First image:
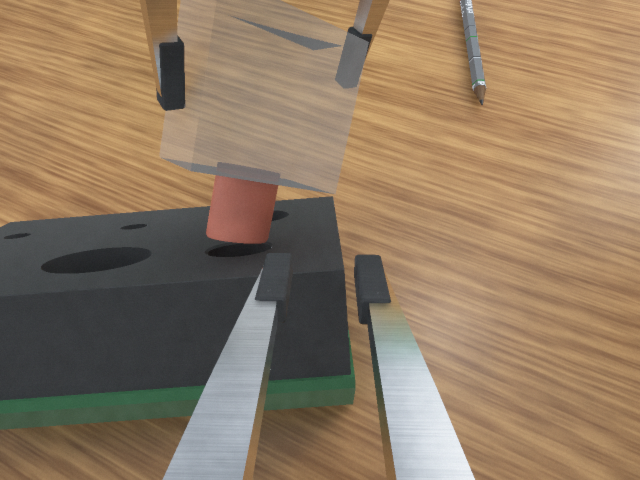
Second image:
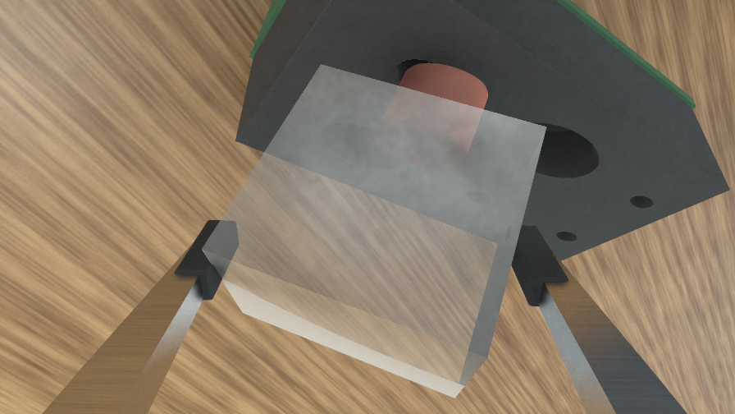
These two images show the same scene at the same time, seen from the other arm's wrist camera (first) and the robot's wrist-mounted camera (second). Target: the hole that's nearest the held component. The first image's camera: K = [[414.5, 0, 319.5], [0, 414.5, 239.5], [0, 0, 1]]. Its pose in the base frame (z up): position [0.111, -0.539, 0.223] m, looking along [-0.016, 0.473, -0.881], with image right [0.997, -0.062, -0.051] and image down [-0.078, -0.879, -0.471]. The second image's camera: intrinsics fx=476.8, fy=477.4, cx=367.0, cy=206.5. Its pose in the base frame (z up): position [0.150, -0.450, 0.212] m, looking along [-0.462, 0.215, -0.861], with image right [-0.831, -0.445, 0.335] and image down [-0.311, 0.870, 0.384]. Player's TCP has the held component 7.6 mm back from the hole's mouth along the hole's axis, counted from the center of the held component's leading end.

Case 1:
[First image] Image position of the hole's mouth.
(238, 248)
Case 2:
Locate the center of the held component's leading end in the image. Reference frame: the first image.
(237, 238)
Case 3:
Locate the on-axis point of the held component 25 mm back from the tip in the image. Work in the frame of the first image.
(249, 173)
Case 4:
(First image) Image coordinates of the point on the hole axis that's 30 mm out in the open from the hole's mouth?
(226, 175)
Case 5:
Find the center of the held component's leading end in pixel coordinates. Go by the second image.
(447, 82)
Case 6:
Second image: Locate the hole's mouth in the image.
(432, 84)
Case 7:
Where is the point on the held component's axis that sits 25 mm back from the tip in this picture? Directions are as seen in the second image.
(420, 145)
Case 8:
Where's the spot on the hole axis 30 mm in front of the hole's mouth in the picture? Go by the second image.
(437, 161)
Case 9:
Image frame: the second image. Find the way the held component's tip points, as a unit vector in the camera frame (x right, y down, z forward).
[0.37, -0.79, 0.49]
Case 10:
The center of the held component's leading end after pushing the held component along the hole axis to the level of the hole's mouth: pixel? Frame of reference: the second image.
(445, 64)
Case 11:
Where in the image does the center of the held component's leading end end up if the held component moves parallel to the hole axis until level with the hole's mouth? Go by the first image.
(240, 257)
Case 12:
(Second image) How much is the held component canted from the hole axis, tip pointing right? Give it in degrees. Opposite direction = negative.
20
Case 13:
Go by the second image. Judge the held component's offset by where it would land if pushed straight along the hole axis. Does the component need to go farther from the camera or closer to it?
Farther from the camera, by 7.5 mm.
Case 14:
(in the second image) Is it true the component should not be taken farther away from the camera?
No
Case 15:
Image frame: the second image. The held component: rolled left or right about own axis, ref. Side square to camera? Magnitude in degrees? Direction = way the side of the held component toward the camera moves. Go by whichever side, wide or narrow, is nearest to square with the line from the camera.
10 deg left
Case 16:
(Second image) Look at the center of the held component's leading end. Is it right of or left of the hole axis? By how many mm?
4.5 mm right
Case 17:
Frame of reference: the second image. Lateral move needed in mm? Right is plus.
-4.5 mm
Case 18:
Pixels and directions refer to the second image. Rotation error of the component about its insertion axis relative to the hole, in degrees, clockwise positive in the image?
-34
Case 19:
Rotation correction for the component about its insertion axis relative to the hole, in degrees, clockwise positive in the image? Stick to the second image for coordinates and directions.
+34
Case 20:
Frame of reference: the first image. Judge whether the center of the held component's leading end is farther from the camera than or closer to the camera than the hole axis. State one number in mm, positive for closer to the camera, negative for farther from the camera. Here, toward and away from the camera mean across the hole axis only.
8.7
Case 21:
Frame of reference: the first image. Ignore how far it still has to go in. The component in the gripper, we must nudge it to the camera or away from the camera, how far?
Away from the camera, 8.7 mm.
